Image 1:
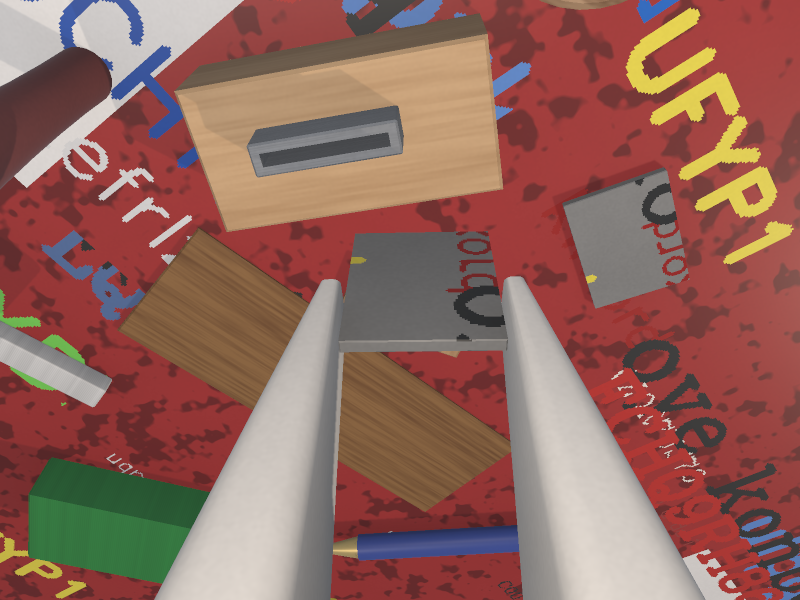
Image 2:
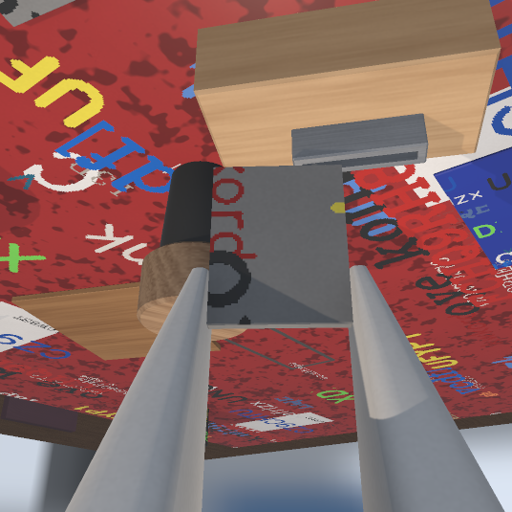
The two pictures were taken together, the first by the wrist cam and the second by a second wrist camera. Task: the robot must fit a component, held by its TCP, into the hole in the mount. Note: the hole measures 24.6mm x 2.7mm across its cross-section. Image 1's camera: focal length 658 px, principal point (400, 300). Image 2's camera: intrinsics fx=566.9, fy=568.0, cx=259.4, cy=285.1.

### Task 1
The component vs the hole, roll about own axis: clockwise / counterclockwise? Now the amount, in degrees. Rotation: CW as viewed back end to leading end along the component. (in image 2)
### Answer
8.5° clockwise
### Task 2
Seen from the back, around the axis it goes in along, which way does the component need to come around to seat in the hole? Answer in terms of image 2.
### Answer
Counterclockwise
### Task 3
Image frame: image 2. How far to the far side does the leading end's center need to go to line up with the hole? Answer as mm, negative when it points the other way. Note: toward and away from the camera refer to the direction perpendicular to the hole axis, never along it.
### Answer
14.2
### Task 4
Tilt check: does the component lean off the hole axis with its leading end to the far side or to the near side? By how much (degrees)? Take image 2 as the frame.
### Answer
0.0°
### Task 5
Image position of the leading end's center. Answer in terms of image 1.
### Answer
(421, 236)
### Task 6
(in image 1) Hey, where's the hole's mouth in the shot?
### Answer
(324, 150)
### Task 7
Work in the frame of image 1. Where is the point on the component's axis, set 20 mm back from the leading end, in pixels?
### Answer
(422, 298)
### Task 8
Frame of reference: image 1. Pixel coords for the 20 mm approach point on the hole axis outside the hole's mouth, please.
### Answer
(310, 197)
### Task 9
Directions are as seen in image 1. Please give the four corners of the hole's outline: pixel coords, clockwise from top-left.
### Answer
(258, 154), (388, 132), (390, 146), (263, 167)
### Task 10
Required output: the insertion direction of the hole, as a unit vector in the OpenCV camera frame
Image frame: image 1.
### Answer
[0.02, -0.57, 0.82]
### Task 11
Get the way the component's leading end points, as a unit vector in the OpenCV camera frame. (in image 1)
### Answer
[0.02, -0.57, 0.82]
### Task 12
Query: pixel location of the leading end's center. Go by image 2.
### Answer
(277, 168)
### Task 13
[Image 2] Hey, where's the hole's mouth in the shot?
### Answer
(359, 161)
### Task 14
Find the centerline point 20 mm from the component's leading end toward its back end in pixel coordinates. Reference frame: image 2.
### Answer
(278, 262)
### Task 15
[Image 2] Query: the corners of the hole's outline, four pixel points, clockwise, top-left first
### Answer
(302, 164), (418, 151), (417, 159), (303, 171)
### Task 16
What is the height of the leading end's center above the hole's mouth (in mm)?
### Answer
11.0
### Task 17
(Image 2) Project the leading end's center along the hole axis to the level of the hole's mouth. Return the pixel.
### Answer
(276, 123)
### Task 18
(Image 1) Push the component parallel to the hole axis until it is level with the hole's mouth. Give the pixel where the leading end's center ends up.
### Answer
(421, 209)
